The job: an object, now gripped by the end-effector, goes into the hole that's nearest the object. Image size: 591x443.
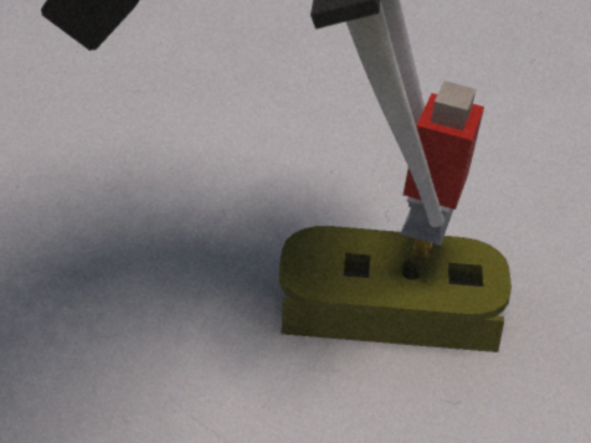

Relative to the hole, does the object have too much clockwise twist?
Yes.

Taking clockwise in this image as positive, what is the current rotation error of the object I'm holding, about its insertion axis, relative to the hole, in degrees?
+13°

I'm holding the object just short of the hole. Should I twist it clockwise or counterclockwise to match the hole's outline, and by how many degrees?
Counterclockwise, 13 degrees.

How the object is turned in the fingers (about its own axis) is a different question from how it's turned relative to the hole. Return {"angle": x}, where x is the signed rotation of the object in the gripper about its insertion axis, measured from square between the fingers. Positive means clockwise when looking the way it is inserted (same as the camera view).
{"angle": 13}

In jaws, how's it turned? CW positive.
+13°

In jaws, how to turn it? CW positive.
-13°

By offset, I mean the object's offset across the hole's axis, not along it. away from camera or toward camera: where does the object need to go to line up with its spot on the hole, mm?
toward camera, 7 mm

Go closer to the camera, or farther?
Closer.

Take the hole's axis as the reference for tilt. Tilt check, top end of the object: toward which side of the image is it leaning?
Right

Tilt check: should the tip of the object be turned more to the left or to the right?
right

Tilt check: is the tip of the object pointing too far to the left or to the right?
left

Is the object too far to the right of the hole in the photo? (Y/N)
Y

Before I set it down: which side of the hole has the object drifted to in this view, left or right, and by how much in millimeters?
Right, 3 millimeters

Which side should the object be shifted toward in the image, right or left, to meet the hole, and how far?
Left, 3 mm
